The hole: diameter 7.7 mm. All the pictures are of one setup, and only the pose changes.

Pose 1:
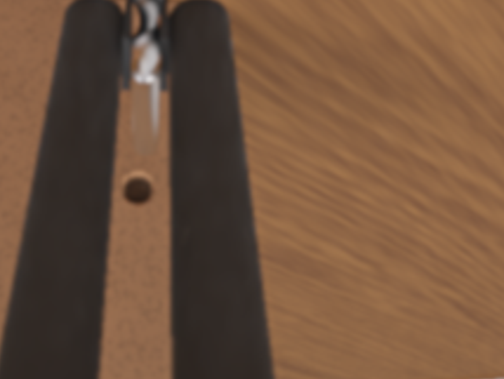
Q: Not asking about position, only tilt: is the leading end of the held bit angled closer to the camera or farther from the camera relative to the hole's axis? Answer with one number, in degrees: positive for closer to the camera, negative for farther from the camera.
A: 4
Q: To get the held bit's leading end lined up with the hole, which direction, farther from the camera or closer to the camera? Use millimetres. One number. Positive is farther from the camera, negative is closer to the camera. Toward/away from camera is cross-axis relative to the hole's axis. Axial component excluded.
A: -3.7
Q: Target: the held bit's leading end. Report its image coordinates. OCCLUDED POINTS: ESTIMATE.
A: (145, 144)

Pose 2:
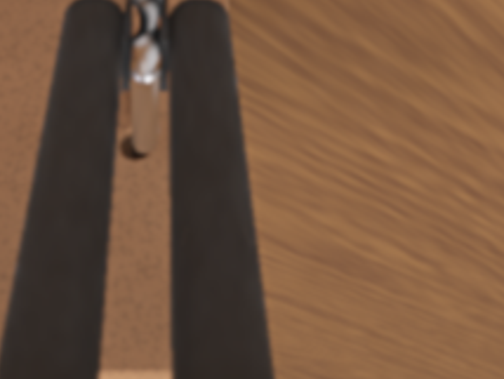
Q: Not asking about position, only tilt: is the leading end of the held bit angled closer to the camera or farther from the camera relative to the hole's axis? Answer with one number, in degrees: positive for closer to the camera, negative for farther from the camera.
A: 0
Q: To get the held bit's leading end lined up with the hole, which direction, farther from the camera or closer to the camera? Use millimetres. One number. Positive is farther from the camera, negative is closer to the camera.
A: 1.1
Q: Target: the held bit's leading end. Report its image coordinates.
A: (145, 141)

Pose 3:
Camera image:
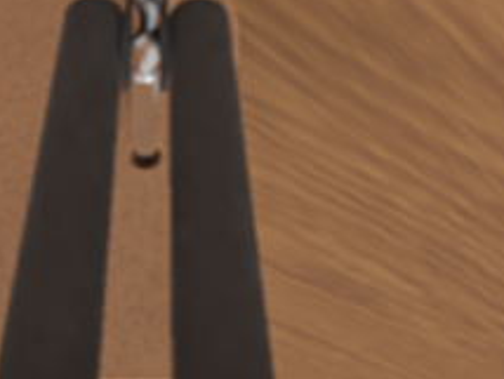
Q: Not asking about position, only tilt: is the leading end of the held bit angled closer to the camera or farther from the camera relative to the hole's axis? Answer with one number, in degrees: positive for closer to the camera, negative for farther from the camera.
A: 0
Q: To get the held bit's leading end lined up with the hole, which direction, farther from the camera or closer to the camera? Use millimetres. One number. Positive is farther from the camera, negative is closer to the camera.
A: 0.0
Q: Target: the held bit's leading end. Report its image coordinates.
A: (145, 144)

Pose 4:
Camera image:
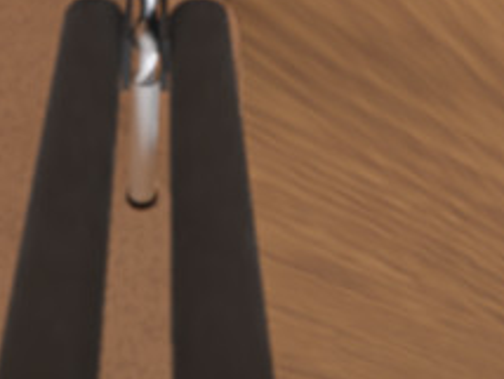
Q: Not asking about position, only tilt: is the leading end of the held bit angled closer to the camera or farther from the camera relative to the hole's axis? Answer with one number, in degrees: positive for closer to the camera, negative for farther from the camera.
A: 21
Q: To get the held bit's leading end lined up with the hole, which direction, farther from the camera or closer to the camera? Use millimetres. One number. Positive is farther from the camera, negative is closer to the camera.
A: 1.8
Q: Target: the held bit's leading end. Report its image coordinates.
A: (141, 192)

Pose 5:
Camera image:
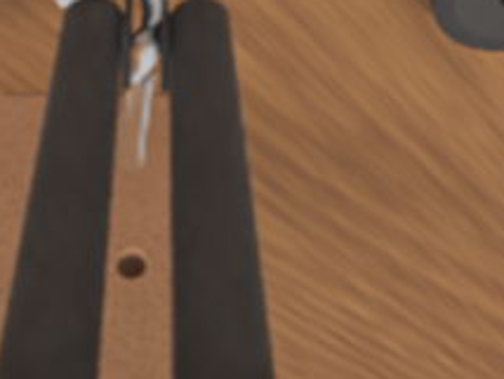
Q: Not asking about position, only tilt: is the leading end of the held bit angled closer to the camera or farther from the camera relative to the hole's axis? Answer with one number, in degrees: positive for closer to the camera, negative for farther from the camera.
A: -5
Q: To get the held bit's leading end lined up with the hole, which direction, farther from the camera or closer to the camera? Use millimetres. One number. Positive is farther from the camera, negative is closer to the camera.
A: -3.8
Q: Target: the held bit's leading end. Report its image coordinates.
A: (131, 160)

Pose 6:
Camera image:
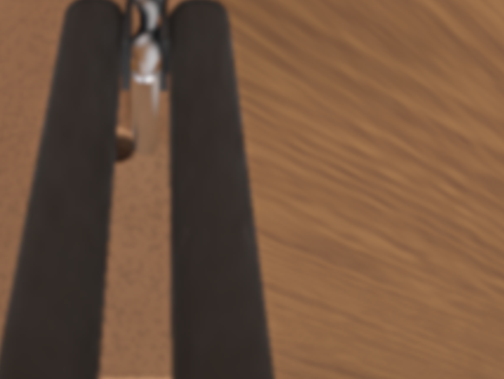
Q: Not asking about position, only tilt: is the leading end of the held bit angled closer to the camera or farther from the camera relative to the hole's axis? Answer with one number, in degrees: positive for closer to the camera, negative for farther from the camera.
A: 3
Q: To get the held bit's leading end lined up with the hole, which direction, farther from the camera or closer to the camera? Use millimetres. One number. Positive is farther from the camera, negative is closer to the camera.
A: 0.8
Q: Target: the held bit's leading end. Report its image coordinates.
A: (145, 144)
